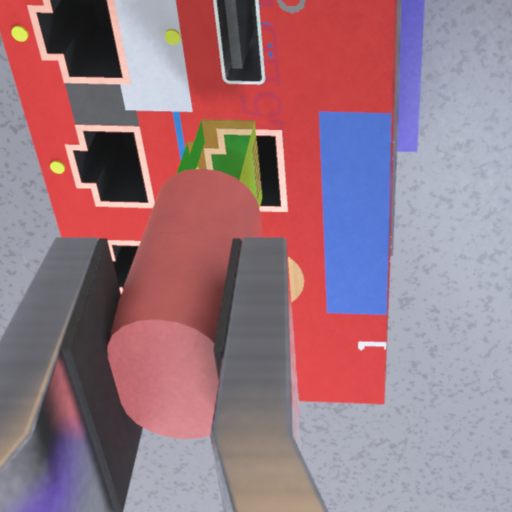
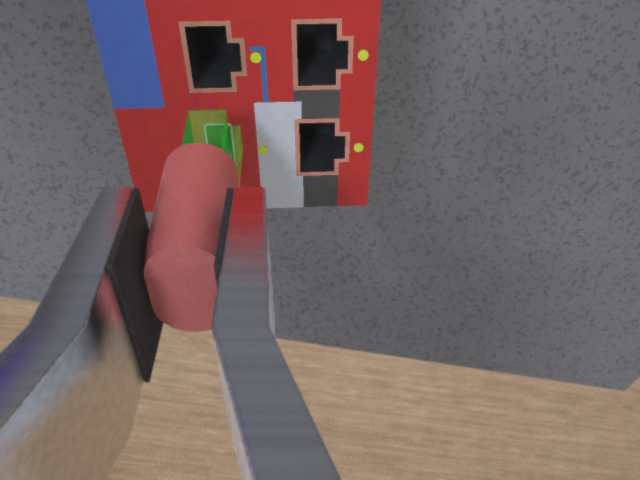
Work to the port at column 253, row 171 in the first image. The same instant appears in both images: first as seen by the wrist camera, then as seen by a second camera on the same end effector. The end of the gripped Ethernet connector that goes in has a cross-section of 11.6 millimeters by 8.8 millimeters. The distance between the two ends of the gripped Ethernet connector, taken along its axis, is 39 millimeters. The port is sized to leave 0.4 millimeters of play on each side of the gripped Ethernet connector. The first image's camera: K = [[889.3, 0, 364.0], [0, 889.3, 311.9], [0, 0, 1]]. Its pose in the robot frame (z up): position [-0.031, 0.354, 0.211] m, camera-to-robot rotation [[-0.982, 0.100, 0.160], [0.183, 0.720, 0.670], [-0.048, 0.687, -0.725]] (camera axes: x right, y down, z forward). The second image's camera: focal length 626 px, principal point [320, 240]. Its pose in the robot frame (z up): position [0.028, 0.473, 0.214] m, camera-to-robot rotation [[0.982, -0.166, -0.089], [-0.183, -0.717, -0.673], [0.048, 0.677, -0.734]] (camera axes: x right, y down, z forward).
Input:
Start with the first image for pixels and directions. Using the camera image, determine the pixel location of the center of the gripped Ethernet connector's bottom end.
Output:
[233, 158]

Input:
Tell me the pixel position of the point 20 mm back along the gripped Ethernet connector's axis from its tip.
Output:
[205, 259]

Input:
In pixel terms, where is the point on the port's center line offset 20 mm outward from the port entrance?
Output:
[231, 260]

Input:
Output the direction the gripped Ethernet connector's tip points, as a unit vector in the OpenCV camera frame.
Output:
[0.05, -0.69, 0.72]

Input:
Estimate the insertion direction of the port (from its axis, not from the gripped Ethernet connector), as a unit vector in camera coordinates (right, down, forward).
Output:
[0.05, -0.69, 0.73]

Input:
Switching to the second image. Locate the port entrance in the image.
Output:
[209, 58]

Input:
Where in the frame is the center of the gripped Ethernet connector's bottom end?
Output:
[211, 137]

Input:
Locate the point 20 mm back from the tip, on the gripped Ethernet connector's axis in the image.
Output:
[201, 206]

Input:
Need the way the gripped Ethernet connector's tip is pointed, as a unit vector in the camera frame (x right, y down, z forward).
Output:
[-0.05, -0.67, 0.74]

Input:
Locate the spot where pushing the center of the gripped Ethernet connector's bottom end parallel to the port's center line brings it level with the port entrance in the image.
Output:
[216, 104]

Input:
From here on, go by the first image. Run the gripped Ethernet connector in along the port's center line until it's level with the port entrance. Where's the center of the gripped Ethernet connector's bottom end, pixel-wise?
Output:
[246, 111]

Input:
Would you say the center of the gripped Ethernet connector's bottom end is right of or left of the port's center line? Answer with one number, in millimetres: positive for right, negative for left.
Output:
-3.1

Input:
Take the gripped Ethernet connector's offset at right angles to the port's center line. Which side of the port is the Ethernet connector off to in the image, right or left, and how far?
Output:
Left, 3.1 mm

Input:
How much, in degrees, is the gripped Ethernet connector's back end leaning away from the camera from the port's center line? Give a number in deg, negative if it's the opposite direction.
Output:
0.2

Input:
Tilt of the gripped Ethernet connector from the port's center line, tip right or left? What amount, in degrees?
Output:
0.1° left

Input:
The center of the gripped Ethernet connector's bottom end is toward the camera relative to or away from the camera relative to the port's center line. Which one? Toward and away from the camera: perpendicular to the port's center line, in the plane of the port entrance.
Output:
toward
